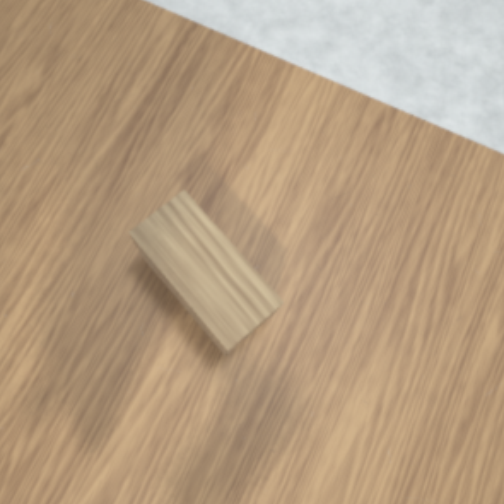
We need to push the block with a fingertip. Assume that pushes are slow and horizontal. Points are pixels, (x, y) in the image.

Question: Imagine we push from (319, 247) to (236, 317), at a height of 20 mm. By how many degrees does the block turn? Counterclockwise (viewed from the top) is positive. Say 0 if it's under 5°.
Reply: -39
